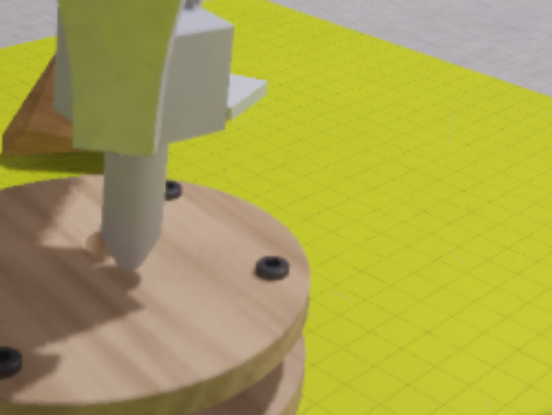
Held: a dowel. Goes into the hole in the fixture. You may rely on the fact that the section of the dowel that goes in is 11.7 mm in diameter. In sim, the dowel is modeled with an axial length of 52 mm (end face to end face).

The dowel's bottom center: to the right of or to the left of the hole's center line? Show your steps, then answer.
Bottom at (129, 263), hole at (116, 239)
Gap along the axis ≈ 2.1 mm
Pushed straight in, it lands at (129, 273)
Its miss has a component of 13.4 px to the right
Scale that way ≈ 5.1 px/mm
Offset = 13.4 / 5.1 = 2.6 mm
=> Right

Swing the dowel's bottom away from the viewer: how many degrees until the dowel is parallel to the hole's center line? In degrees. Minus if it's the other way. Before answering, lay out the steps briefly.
If it were straight, the dowel would be seen about 60° from end-on
It's seen about 59° from end-on
Its back end leans 60 - 59 = 1° toward the viewer, so its bottom points away from the viewer
=> -1

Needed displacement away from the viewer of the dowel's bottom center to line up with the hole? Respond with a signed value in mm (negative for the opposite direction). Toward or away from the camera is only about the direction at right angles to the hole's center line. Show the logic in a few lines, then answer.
Bottom at (129, 263), hole at (116, 239)
Gap along the axis ≈ 2.1 mm
Pushed straight in, it lands at (129, 273)
Its miss has a component of 33.9 px toward the viewer
Scale that way ≈ 2.51 px/mm
Offset = 33.9 / 2.51 = 13.5 mm
=> 13.5
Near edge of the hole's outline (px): (115, 255)
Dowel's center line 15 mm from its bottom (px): (134, 194)
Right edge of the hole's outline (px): (147, 238)
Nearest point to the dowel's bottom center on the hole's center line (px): (116, 230)
